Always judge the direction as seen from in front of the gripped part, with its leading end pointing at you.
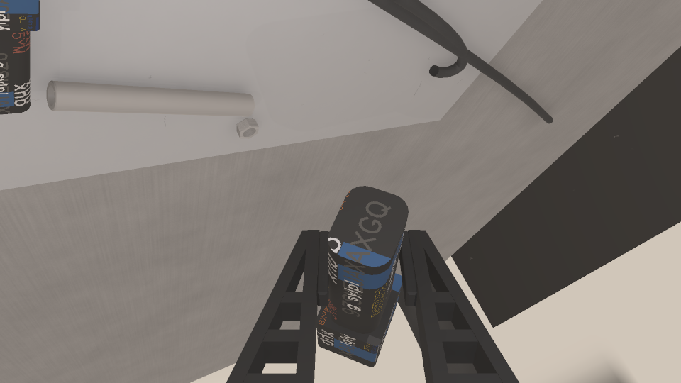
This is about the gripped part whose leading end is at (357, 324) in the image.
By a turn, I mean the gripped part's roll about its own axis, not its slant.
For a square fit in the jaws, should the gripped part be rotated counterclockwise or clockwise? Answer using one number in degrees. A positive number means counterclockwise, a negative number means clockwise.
-22
